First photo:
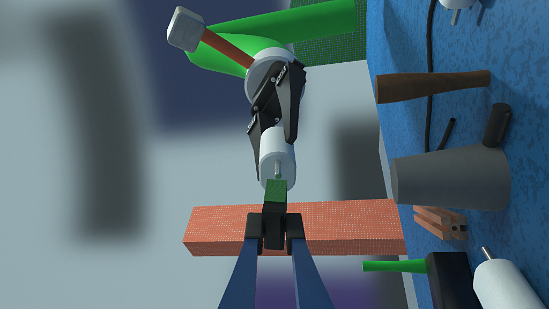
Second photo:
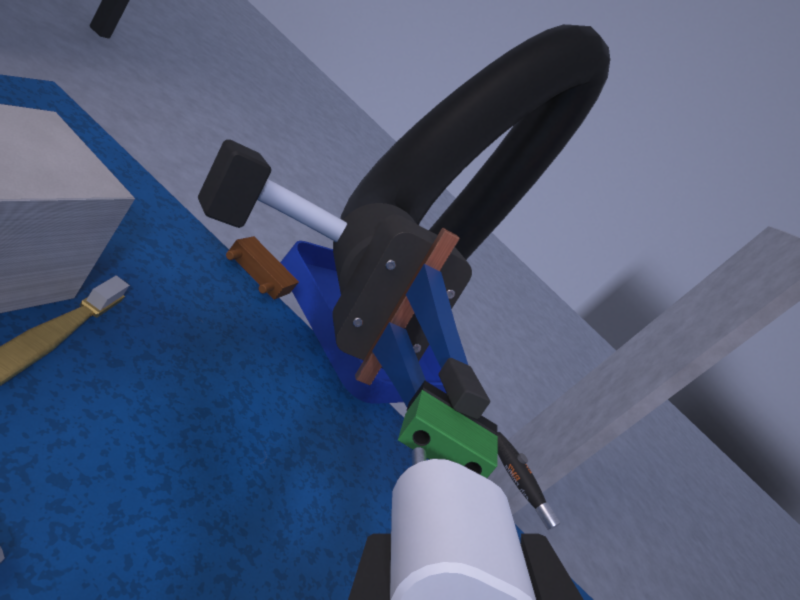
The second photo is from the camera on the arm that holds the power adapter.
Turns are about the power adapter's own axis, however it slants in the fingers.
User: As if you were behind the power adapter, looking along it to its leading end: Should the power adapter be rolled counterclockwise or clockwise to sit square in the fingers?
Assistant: Counterclockwise
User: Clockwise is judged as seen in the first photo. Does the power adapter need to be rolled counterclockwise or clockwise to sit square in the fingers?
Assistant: Clockwise
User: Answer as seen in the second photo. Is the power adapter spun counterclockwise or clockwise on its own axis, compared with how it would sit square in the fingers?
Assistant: Clockwise
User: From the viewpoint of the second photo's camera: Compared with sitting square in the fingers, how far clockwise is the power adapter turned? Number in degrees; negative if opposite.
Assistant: 31
